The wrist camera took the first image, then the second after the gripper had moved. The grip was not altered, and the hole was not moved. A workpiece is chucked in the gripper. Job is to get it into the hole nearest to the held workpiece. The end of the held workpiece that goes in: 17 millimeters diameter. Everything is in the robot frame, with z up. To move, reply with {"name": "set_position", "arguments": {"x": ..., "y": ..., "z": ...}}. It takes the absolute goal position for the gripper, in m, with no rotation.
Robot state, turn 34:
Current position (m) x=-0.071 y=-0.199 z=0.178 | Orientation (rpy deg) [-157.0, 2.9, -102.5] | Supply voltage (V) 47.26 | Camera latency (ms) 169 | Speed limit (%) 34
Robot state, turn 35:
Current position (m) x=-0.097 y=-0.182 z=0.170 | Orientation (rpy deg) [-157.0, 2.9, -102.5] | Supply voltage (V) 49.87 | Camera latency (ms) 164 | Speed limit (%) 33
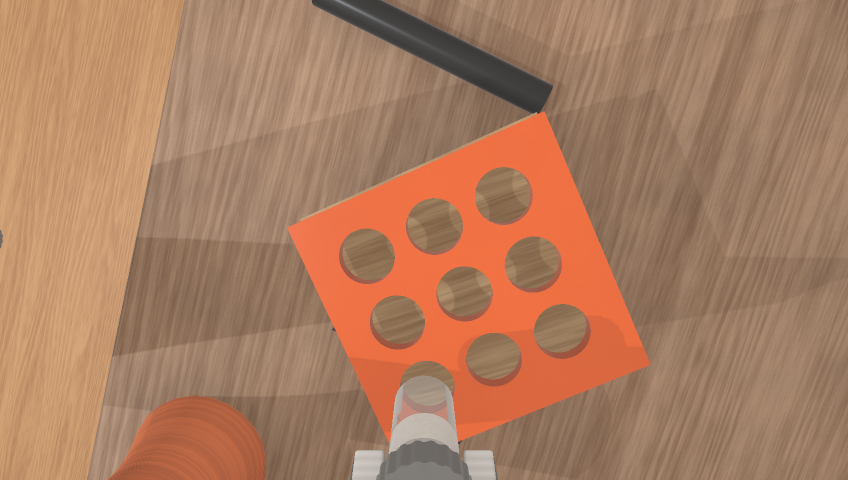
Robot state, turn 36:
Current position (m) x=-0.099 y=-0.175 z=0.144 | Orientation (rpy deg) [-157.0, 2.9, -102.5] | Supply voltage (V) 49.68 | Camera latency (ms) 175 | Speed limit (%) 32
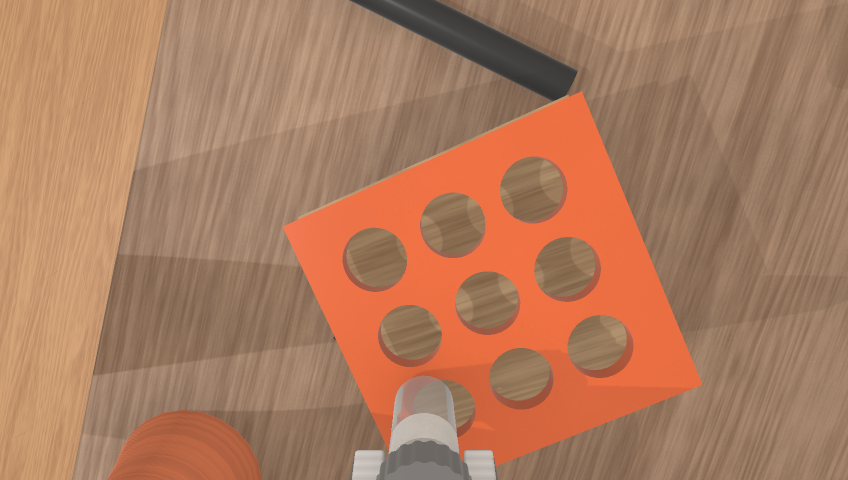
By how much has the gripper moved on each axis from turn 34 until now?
x=-0.028 y=0.024 z=-0.034
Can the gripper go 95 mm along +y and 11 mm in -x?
{"name": "set_position", "arguments": {"x": -0.110, "y": -0.080, "z": 0.144}}
